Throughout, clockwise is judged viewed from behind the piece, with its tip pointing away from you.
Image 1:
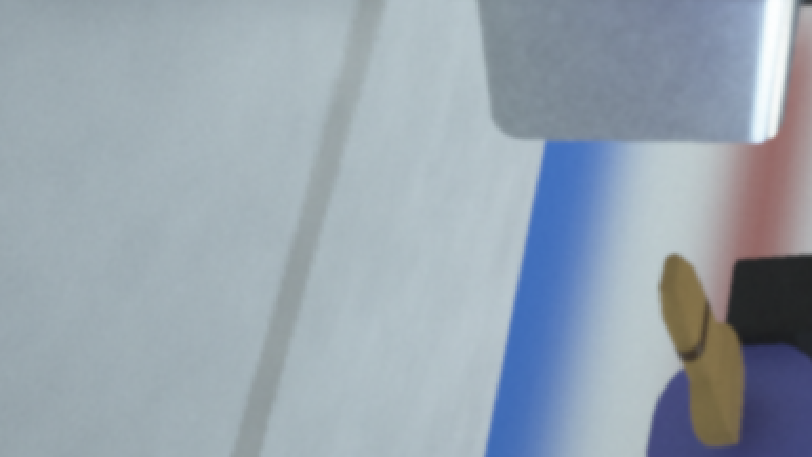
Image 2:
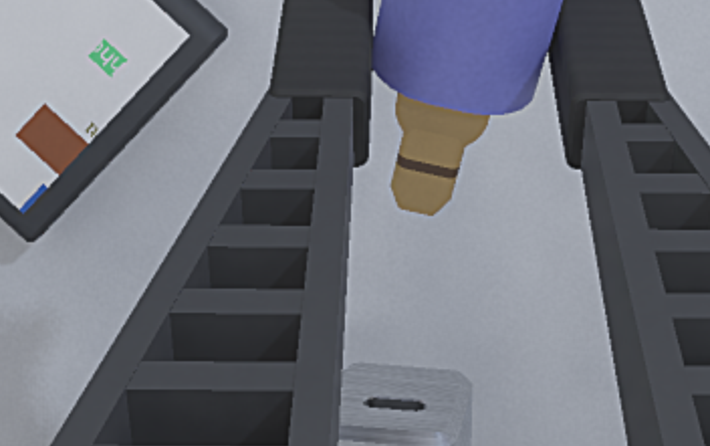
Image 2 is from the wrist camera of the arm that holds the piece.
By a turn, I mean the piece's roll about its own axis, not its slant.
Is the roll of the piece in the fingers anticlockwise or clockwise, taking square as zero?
clockwise
